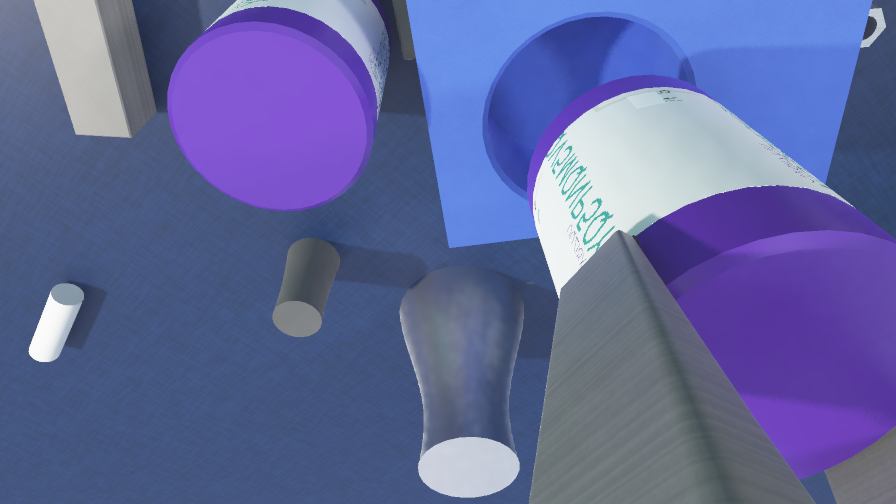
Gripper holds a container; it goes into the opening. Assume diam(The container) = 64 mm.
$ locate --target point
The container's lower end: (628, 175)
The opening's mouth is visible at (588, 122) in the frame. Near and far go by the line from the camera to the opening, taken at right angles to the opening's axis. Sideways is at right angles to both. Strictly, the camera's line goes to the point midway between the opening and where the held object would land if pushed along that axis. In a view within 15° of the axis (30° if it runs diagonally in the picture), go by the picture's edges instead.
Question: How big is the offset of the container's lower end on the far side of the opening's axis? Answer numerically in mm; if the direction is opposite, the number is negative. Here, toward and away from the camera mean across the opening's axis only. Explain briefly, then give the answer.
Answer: Leading end at (628, 175), opening at (588, 122)
Gap along the axis ≈ 28.6 mm
Pushed straight in, it lands at (607, 135)
Its miss has a component of 20.9 px farther from the camera
Scale that way ≈ 2.54 px/mm
Offset = 20.9 / 2.54 = 8.2 mm
Final answer: 8.2
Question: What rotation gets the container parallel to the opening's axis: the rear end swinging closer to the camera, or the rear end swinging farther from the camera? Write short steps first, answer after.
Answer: If it were straight, the container would be seen about 33° from end-on
It's seen about 31° from end-on
Its rear end leans 33 - 31 = 2° closer to the camera, so its leading end points farther from the camera
Final answer: Farther
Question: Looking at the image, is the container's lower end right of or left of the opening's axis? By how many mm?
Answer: Right, 3.7 mm
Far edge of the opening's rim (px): (625, 195)
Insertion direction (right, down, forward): [-0.01, -0.59, 0.81]
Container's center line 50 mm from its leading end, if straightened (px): (678, 274)
